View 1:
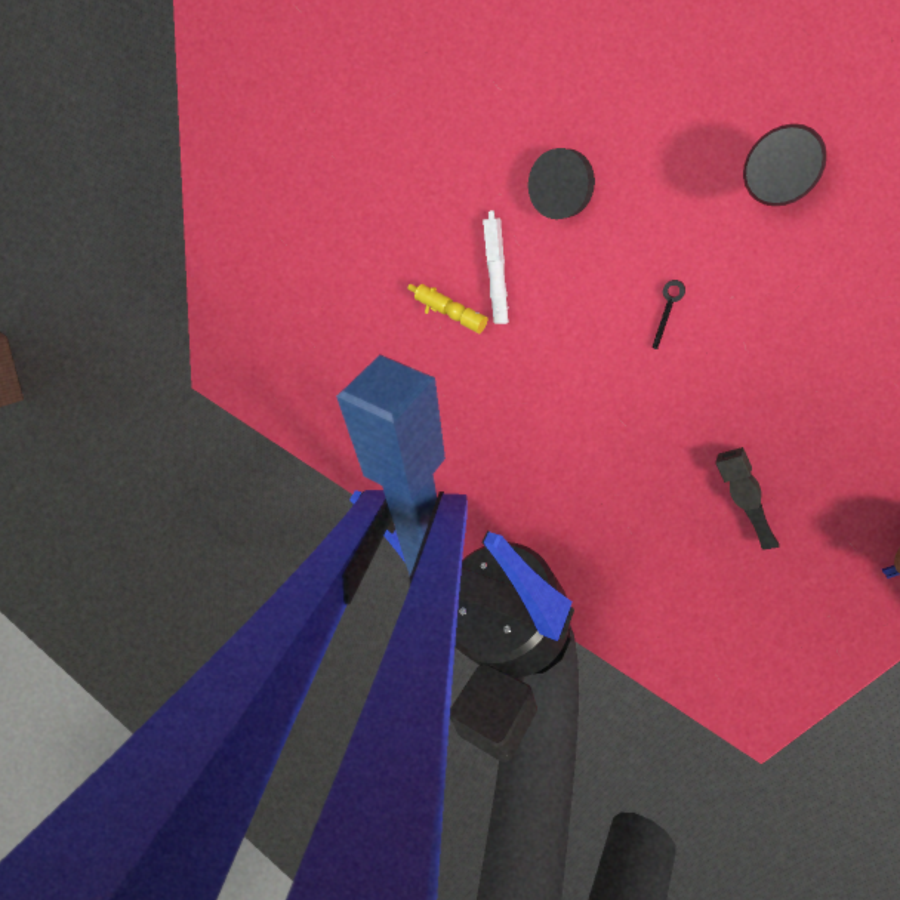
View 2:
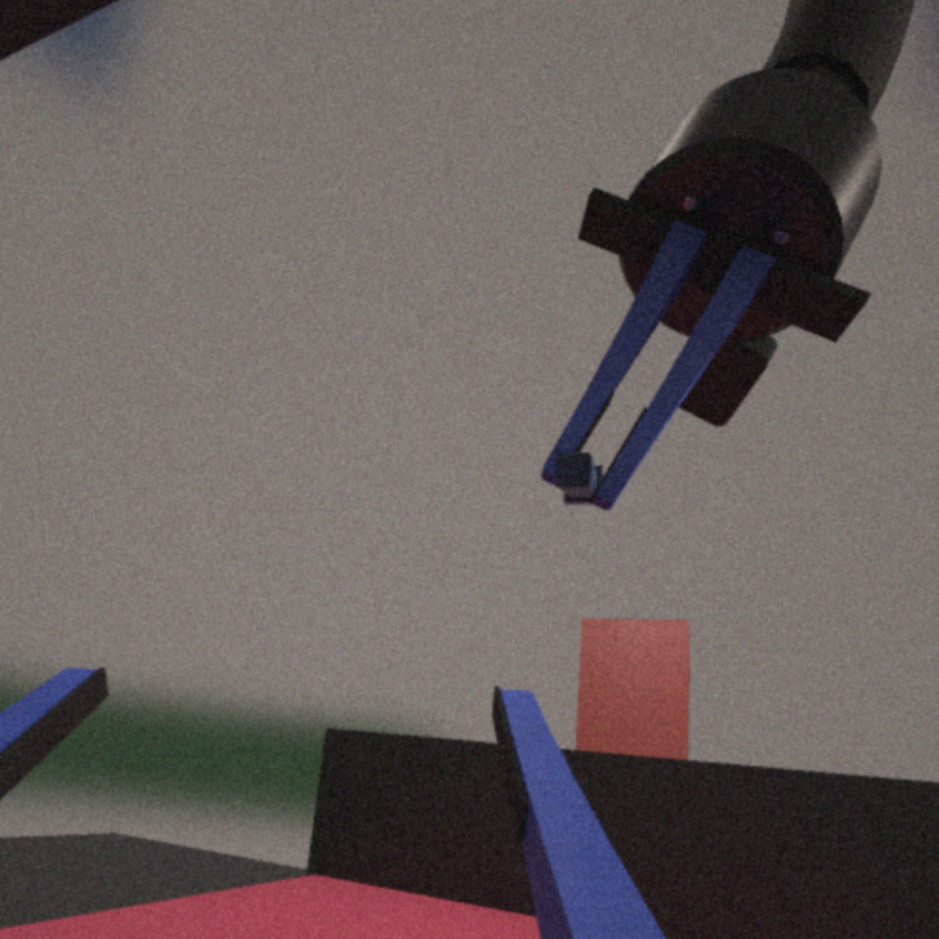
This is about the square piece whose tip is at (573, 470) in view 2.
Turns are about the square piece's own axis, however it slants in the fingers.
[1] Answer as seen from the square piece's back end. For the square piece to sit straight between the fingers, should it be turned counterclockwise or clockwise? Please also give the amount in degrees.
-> counterclockwise, 27°
